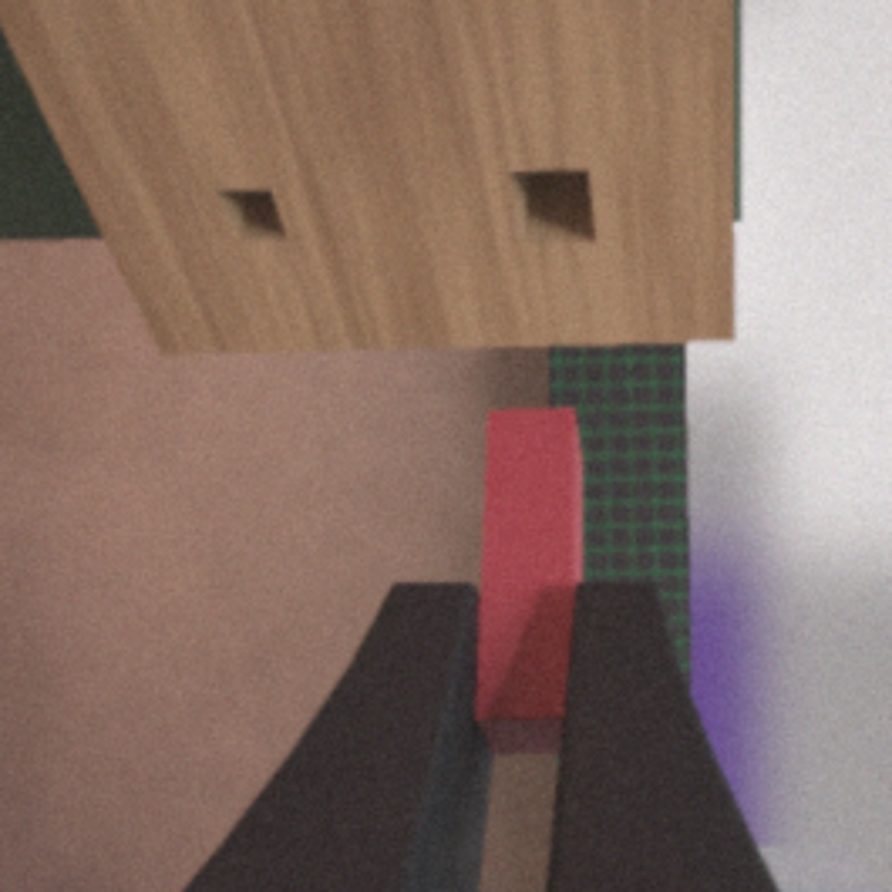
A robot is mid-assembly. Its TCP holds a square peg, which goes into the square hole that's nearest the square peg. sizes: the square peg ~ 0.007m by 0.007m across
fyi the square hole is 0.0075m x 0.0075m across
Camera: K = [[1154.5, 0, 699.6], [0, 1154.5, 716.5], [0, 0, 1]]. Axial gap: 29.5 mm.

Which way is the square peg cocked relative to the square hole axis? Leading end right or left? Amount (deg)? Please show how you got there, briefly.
Leading end at x=536, y=434
20 mm back along its center line: x=532, y=645
If it were straight, that would be at x=513, y=613
The difference has a component of 23.3 px right
At about 13.31 px/mm, that's 23.3 / 13.31 = 1.8 mm
Its back end leans asin(1.8 / 20) = 5° that way, so its leading end points left
So: Left, 5 deg
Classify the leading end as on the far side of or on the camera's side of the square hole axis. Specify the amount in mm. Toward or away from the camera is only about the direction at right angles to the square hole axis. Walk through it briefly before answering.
Leading end at x=536, y=434, square hole at x=554, y=207
Gap along the axis ≈ 29.5 mm
Pushed straight in, it lands at x=560, y=236
Its miss has a component of 26.7 px away from the camera
Scale that way ≈ 9.32 px/mm
Offset = 26.7 / 9.32 = 2.9 mm
So: Far side, 2.9 mm
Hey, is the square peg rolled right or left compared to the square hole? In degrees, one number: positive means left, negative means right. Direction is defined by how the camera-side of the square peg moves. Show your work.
Across its leading end, its midline runs from x=494, y=435 to x=577, y=432
Matched to the square hole, that would run from x=494, y=436 to x=577, y=432
So it's rolled about 2° right
So: -2
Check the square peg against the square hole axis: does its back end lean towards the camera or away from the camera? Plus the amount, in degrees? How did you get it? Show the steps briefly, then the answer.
If it were straight, the square peg would be seen about 41° from end-on
It's seen about 53° from end-on
Its back end leans 53 - 41 = 12° away from the camera, so its leading end points towards the camera
So: Away, 12 deg
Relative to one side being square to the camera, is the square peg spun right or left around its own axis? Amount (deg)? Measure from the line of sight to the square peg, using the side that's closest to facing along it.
Left, 8 deg
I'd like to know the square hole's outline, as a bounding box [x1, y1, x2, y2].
[509, 169, 596, 244]
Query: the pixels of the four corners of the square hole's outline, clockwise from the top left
x=509, y=171, x=588, y=169, x=596, y=242, x=521, y=244
